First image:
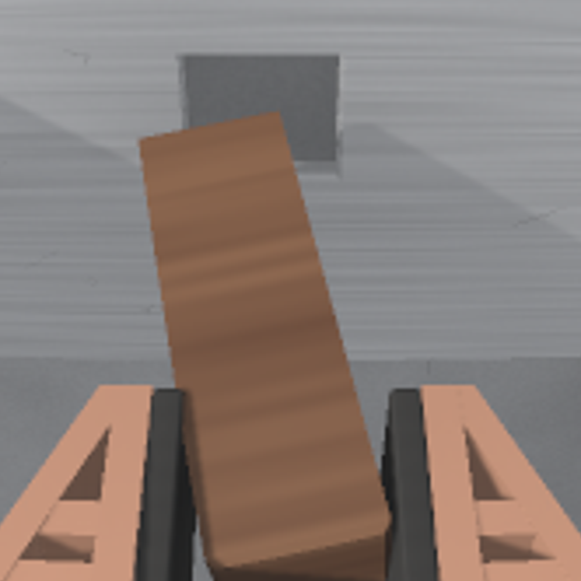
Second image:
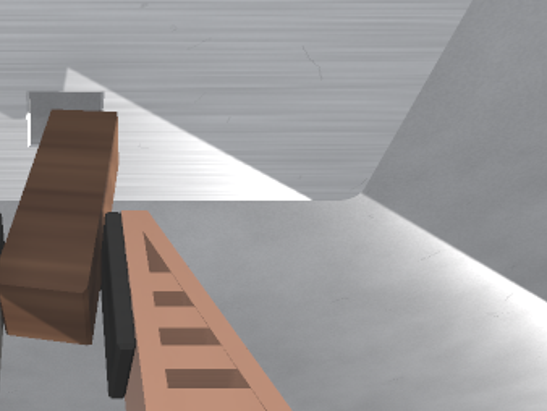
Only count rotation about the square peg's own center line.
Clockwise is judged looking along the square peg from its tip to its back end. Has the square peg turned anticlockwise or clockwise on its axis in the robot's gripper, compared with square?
Clockwise
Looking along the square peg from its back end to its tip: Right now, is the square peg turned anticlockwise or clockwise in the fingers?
Anticlockwise
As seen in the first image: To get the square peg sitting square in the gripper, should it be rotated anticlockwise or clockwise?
Clockwise
